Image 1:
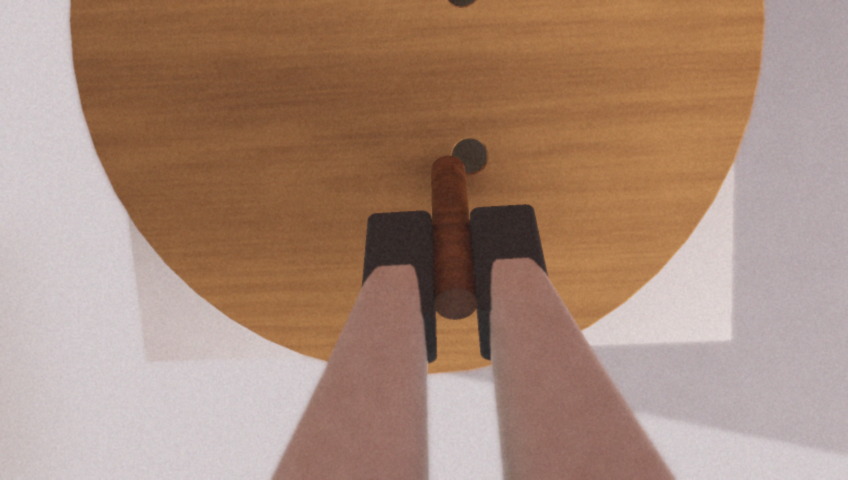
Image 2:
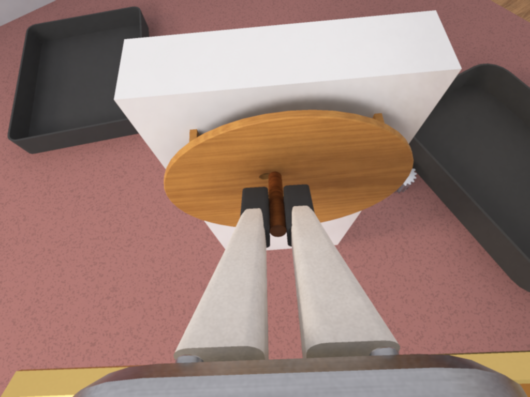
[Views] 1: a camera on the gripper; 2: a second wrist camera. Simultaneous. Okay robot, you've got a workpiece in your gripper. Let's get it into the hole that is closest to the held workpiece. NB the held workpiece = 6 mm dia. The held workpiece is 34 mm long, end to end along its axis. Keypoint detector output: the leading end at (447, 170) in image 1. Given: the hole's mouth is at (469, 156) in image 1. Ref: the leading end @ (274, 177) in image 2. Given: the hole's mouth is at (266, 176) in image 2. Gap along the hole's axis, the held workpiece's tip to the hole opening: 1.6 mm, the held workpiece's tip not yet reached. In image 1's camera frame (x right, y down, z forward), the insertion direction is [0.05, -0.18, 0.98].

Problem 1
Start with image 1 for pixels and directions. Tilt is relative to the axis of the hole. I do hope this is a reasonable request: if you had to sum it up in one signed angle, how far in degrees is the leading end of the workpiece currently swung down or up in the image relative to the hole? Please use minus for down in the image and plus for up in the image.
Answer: +28°
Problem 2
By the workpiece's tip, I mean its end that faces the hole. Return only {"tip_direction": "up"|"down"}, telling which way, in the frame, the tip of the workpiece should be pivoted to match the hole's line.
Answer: {"tip_direction": "down"}
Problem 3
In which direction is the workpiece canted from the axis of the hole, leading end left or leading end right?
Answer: Left
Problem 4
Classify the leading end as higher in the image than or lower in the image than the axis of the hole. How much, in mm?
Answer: Lower, 2 mm
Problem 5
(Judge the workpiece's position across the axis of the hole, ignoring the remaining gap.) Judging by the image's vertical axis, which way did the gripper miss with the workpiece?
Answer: Down
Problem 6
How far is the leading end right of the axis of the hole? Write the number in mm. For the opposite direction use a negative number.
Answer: -4
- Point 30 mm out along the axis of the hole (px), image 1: (470, 171)
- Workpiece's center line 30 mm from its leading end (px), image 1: (454, 286)
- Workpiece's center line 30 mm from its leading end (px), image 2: (277, 223)
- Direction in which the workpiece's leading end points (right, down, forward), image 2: [-0.01, -0.62, 0.78]
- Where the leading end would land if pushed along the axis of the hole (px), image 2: (274, 173)
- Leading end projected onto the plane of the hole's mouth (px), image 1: (448, 169)
